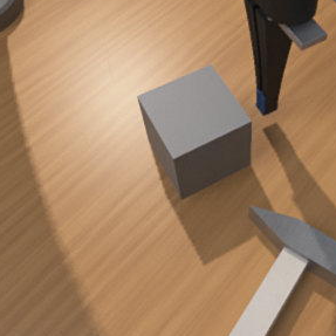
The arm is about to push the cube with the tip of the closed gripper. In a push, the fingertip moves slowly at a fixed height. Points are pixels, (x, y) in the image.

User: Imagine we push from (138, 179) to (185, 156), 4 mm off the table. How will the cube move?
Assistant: It slides along with almost no turn.
